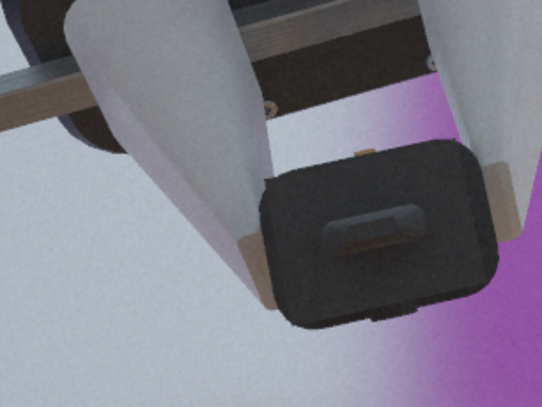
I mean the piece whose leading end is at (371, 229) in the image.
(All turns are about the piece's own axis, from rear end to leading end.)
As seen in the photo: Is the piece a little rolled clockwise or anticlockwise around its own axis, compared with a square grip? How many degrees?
4° clockwise
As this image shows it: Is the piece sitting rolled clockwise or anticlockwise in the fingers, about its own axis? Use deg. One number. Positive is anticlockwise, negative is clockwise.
-4
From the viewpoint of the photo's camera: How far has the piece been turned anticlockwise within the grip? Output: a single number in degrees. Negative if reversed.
-4
